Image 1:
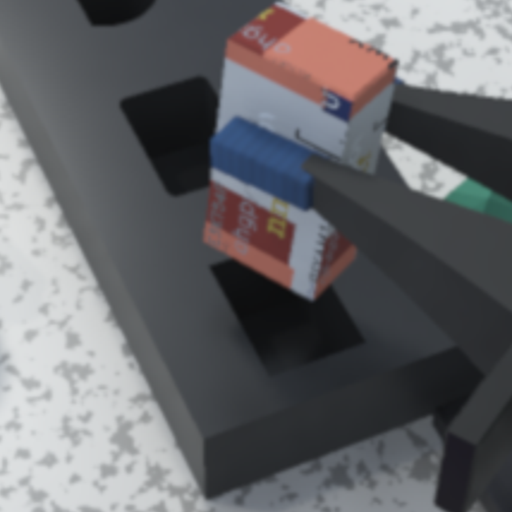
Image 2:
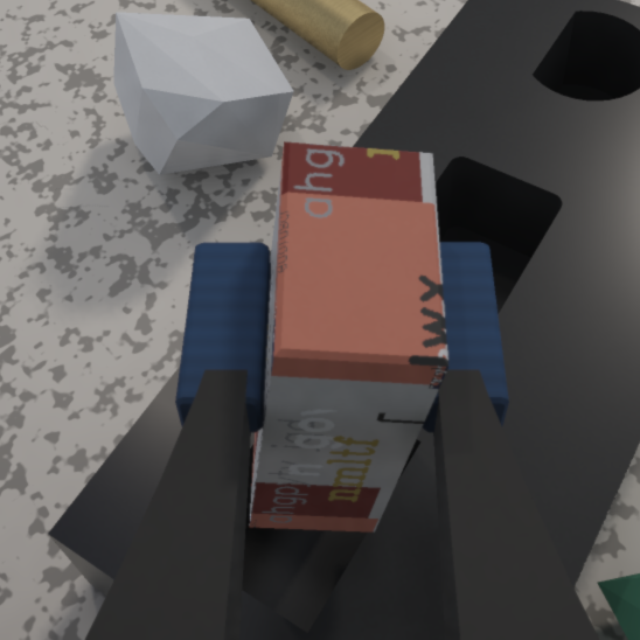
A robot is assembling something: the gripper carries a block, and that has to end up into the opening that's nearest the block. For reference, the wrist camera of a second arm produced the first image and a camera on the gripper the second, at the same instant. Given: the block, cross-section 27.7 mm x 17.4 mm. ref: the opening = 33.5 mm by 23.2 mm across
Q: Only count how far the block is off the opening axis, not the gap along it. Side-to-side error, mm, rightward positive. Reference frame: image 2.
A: 3.2 mm
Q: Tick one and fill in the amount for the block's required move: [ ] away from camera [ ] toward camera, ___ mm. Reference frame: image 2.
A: Toward camera, 3.1 mm
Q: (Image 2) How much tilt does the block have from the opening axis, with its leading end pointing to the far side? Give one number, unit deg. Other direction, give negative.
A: 3
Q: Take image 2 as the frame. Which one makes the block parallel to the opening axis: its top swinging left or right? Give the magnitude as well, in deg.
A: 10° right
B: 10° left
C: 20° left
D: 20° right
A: B
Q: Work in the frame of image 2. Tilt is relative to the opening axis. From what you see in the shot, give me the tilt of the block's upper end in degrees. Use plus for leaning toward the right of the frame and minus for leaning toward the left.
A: 10°
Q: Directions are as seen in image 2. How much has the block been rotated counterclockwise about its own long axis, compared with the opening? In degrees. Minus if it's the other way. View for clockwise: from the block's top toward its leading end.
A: 32
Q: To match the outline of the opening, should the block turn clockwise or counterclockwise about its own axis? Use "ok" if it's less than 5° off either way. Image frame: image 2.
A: clockwise
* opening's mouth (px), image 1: (285, 303)
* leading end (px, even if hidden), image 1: (279, 251)
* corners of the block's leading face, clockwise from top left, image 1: (207, 243), (249, 206), (350, 260), (311, 299)
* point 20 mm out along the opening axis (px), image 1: (288, 243)
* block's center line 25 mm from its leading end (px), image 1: (295, 157)
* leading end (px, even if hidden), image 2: (313, 437)
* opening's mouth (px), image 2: (303, 493)
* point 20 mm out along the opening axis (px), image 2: (291, 439)
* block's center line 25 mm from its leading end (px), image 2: (333, 356)
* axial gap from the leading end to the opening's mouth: 12.5 mm
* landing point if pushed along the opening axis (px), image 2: (319, 470)
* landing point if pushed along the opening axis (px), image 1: (277, 288)
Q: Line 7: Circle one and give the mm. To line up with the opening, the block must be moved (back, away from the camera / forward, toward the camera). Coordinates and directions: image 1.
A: Forward, toward the camera, 4.0 mm
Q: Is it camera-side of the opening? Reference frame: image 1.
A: No.
